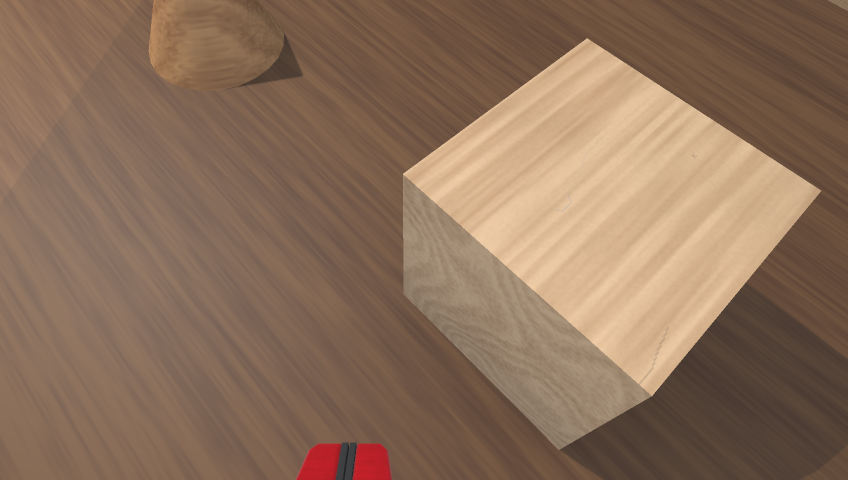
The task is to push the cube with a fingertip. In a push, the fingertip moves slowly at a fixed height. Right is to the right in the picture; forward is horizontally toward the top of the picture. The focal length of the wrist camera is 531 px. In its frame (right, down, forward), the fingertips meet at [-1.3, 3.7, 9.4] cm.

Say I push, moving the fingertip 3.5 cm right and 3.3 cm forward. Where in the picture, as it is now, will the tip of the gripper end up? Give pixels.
[528, 282]

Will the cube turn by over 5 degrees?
No
